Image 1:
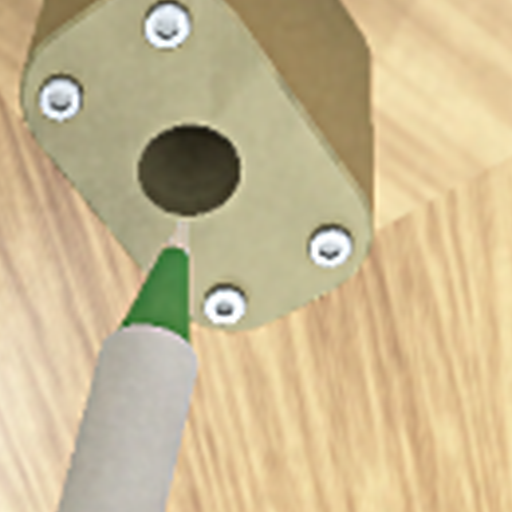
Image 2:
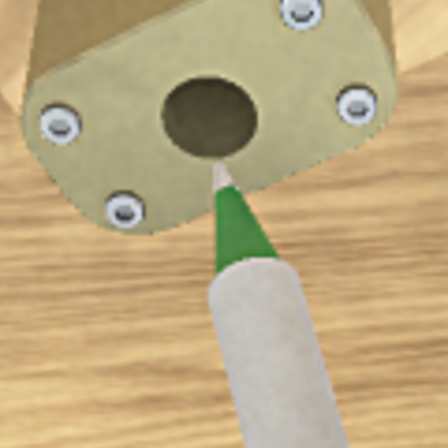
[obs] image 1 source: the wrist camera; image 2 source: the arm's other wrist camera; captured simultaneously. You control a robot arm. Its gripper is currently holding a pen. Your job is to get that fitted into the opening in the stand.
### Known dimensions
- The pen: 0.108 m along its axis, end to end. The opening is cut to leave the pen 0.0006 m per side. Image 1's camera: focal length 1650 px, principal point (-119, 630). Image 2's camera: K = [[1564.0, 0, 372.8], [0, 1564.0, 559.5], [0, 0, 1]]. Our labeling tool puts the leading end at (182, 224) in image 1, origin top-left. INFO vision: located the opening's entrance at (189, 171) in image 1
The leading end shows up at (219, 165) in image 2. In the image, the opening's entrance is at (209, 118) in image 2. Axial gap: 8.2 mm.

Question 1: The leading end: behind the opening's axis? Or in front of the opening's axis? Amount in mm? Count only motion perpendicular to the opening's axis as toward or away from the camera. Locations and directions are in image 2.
Behind, 0.2 mm

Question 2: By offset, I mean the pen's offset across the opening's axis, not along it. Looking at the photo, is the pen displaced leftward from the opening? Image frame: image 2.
No

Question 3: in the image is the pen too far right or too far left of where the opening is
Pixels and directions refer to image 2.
too far right

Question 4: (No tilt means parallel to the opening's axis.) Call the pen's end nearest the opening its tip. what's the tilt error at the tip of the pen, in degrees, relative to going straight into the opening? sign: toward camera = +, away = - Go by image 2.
+7°

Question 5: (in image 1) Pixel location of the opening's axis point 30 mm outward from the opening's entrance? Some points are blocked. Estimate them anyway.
(166, 342)

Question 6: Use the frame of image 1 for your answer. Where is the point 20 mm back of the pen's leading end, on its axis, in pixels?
(144, 376)

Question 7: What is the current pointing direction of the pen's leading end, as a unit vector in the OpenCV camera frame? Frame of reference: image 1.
[0.27, -0.83, 0.49]

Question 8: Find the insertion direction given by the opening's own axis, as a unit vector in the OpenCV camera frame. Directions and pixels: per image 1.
[0.19, -0.70, 0.68]

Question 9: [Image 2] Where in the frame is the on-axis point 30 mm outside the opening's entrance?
(204, 299)

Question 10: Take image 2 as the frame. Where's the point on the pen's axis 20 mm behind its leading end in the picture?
(258, 305)

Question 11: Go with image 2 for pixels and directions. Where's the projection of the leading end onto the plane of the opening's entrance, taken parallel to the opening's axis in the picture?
(220, 120)

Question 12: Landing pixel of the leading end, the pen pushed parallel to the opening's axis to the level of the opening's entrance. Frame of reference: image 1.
(187, 181)

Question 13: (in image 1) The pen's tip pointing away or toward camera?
toward
